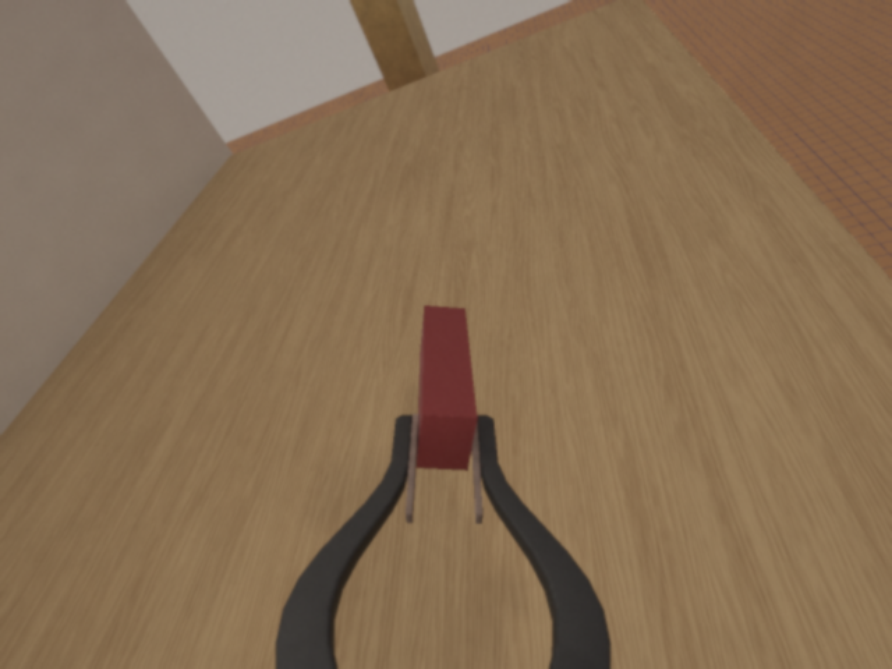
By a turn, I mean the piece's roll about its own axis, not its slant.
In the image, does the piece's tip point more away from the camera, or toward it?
Away

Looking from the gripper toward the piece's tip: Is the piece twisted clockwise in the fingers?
Yes
